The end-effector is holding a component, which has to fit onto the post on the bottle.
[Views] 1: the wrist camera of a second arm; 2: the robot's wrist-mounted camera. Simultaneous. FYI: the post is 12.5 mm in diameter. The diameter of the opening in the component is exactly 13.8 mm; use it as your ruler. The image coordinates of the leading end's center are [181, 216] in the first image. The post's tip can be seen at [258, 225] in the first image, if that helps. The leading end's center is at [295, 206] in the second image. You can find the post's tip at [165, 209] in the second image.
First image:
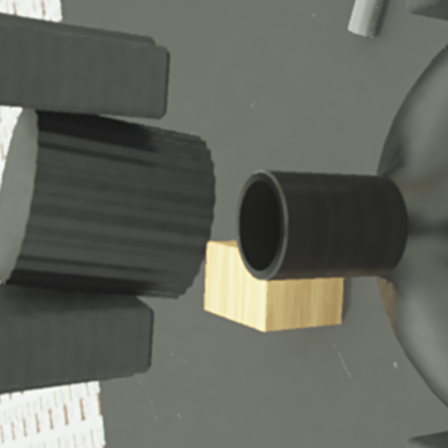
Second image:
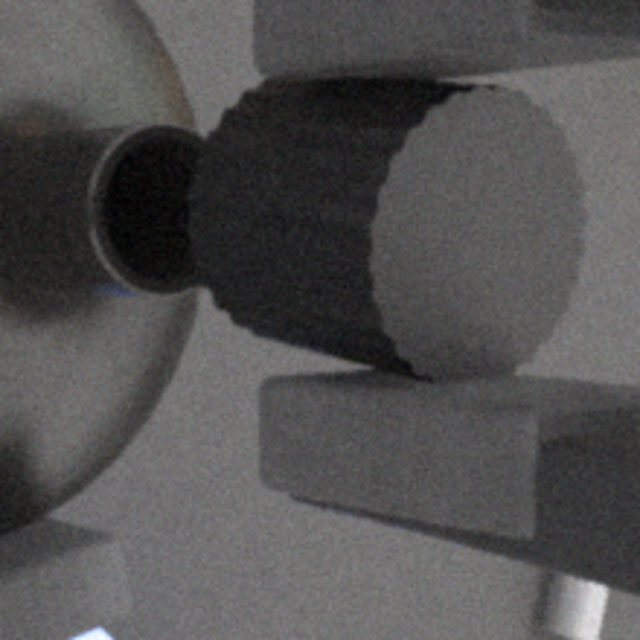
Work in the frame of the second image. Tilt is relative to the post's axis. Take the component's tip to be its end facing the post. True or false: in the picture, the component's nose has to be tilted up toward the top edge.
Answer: False
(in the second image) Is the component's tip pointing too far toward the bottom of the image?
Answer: No
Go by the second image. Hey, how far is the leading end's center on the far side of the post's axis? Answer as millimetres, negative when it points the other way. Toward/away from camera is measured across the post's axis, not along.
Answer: 6.6
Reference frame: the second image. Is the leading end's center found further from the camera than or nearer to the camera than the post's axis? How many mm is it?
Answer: further, 6.6 mm
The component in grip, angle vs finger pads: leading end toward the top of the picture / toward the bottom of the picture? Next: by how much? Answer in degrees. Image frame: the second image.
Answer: up, 7.4 degrees
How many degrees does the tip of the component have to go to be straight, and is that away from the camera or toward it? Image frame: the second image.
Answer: 2.6°, away from the camera
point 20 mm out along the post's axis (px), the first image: [73, 225]
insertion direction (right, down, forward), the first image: [0.81, 0.00, 0.59]
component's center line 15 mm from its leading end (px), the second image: [450, 233]
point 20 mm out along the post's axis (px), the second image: [346, 204]
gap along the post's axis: 6.4 mm
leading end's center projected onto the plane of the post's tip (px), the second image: [242, 207]
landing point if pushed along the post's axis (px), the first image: [233, 217]
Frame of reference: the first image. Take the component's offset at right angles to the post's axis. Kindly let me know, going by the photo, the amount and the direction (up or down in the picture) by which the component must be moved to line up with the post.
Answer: Down, 1.0 mm
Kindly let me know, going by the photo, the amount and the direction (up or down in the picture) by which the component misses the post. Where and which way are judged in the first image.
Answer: Up, 1.0 mm
